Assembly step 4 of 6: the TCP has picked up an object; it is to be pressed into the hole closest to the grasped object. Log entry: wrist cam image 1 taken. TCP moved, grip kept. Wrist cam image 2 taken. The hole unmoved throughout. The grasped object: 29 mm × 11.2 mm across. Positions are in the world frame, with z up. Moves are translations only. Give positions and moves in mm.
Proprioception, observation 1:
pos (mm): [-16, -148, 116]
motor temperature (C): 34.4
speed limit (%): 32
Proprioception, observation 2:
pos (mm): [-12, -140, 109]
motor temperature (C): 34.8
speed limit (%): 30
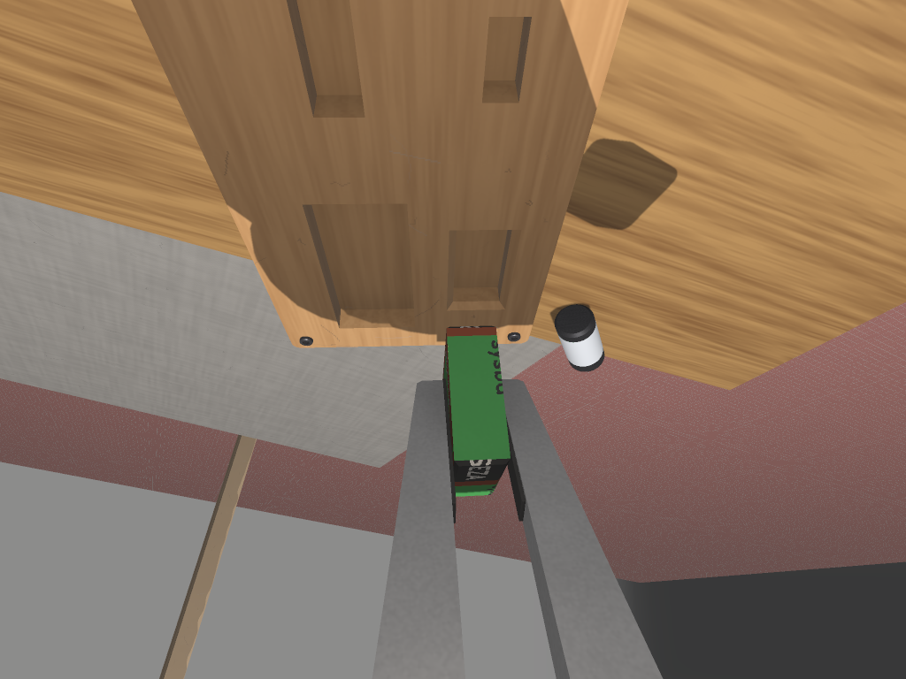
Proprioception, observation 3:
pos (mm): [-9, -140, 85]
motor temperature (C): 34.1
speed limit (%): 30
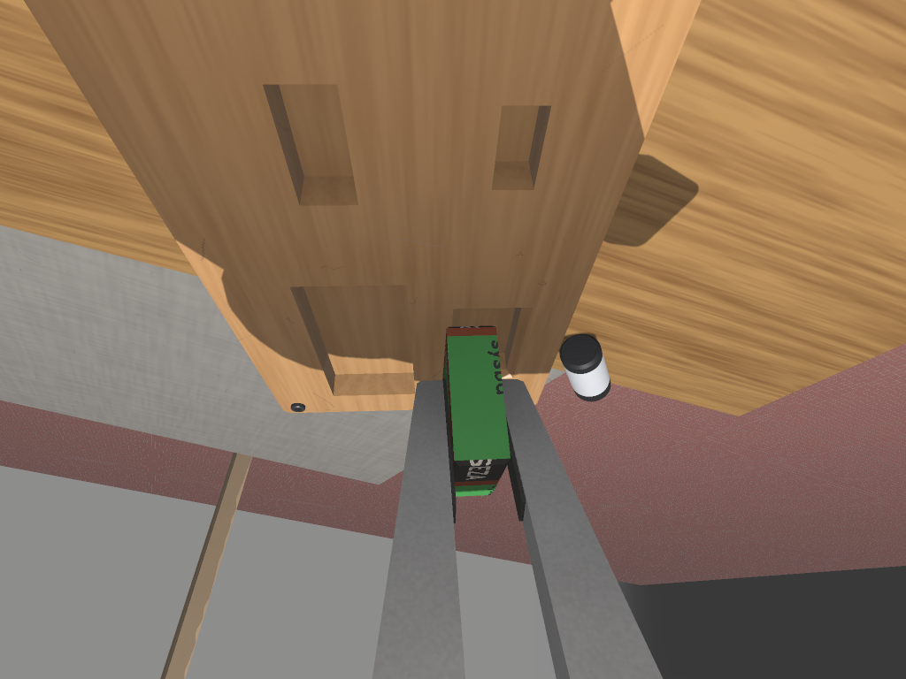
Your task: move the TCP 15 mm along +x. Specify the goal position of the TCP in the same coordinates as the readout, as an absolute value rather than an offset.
[6, -140, 85]
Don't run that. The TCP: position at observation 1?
[-16, -148, 116]
